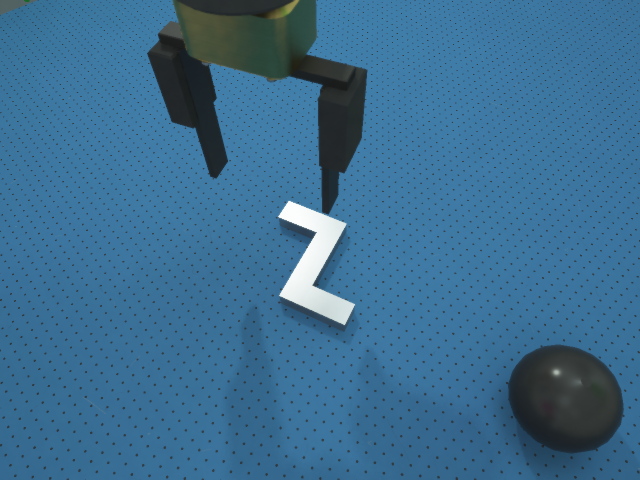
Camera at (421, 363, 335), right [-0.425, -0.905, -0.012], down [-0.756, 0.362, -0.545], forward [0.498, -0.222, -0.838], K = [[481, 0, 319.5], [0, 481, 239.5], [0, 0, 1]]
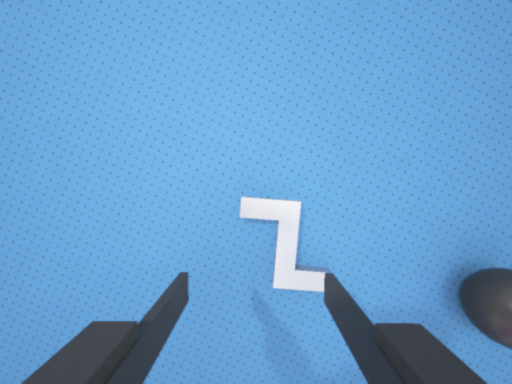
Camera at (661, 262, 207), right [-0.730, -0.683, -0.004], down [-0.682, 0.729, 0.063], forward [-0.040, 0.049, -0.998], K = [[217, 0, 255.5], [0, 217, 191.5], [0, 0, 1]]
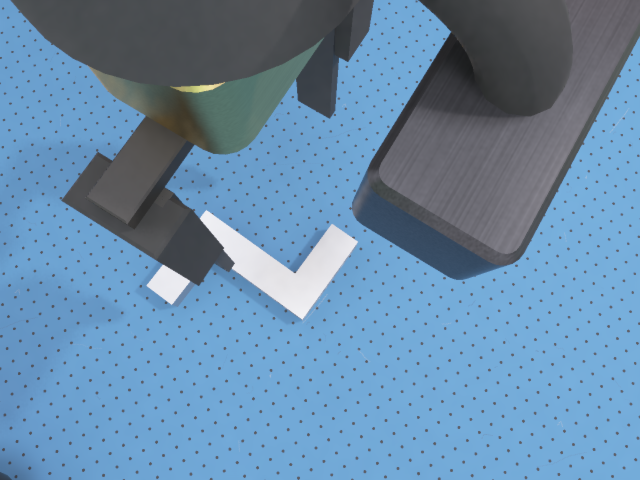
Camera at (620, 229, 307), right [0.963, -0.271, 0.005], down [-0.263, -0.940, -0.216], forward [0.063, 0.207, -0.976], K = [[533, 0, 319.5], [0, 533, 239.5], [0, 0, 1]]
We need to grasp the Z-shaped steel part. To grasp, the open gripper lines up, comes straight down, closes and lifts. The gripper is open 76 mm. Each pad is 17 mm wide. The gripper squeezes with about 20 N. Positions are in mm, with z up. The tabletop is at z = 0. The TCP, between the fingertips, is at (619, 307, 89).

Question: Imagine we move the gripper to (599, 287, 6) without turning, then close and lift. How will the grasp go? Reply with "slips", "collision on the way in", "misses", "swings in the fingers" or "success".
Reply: success
